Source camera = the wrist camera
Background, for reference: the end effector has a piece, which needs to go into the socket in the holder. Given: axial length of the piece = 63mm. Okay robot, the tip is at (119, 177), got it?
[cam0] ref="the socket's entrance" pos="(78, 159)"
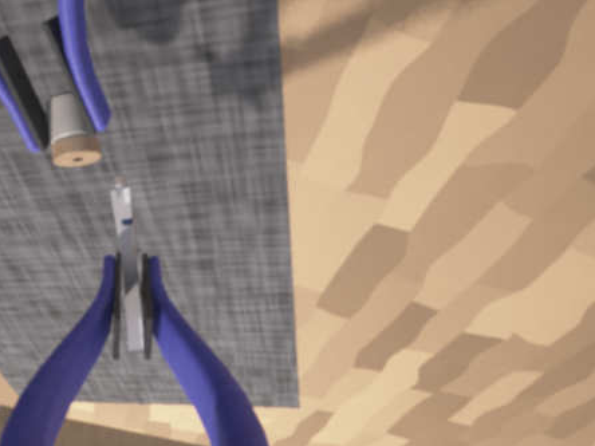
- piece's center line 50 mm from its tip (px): (135, 312)
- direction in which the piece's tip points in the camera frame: [-0.13, -0.98, 0.16]
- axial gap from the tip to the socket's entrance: 0.82 cm
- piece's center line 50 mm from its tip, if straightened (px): (141, 311)
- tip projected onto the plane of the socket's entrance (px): (115, 156)

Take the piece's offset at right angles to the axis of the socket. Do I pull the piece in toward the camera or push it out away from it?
Pull it in toward the camera, 3.0 mm.

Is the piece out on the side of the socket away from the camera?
Yes
